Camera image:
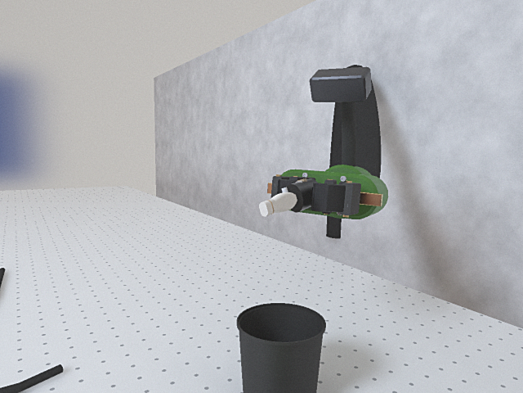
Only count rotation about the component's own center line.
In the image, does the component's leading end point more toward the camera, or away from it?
Toward

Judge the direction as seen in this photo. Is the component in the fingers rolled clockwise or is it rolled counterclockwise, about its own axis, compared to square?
Counterclockwise

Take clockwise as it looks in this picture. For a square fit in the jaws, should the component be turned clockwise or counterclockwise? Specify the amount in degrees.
19 degrees clockwise

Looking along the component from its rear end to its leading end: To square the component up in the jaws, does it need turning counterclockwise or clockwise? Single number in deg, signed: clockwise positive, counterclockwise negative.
-19

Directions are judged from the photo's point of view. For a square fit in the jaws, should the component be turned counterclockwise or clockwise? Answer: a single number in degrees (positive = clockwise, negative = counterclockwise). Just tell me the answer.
19
